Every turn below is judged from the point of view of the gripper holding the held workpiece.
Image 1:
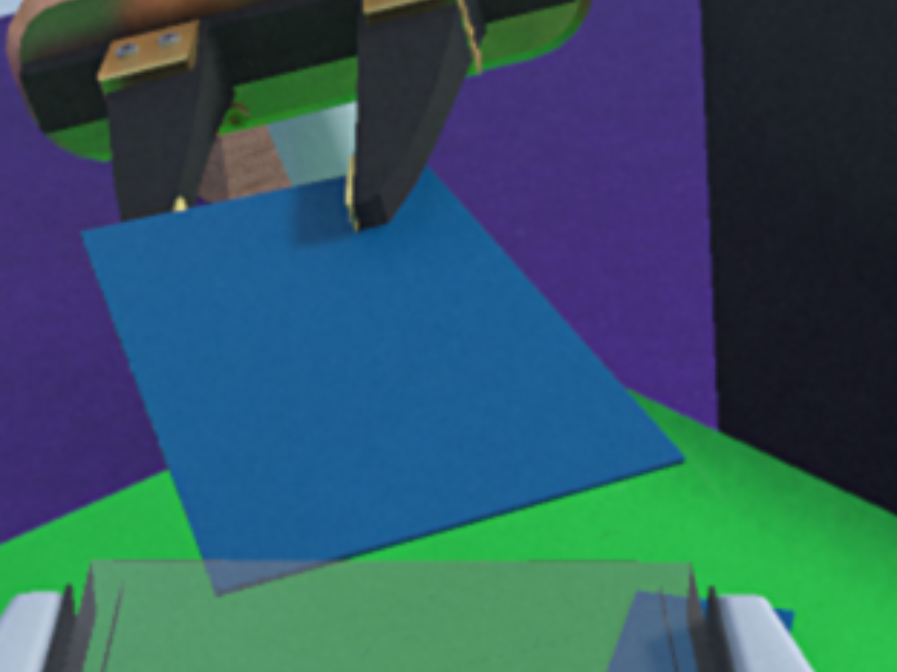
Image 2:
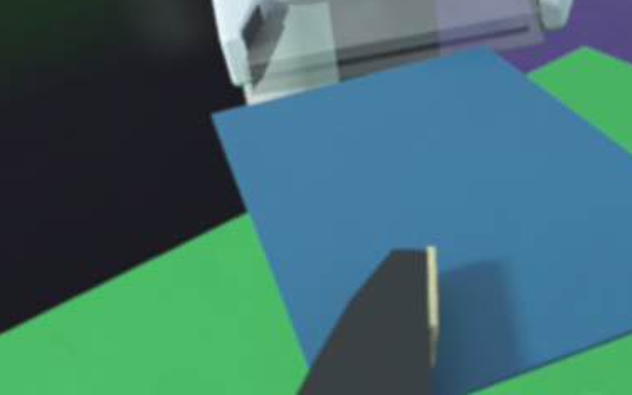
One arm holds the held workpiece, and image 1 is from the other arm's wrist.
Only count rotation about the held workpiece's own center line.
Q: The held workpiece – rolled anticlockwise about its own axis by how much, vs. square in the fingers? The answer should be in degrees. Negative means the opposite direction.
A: 12
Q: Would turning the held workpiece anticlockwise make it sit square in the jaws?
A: No
